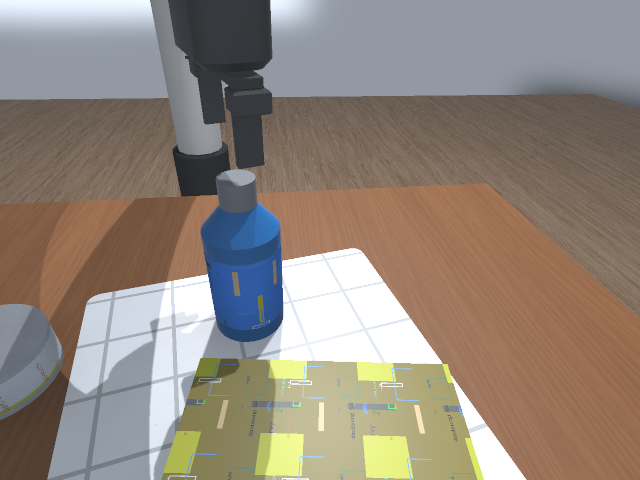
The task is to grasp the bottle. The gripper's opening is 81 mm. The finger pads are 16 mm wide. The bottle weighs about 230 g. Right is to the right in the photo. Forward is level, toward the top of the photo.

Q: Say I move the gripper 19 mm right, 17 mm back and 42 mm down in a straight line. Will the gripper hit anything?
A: No.
